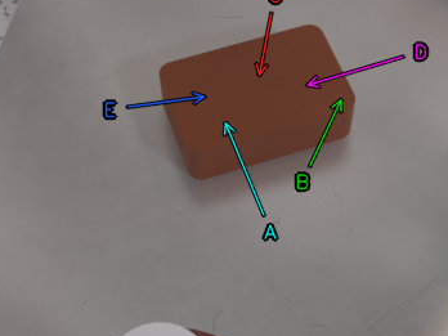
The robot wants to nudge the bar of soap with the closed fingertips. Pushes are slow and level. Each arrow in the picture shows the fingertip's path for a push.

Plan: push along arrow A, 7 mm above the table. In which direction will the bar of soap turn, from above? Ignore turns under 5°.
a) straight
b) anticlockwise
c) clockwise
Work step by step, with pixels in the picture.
The push goes from (263, 215) to (225, 123).
In the picture, it goes mostly up.
The center of mass is at (256, 100). Projected to the push's height, it's at (256, 107).
The push's line passes left of the center of mass.
Pushing up, left of the center of mass, turns it clockwise.
Answer: c
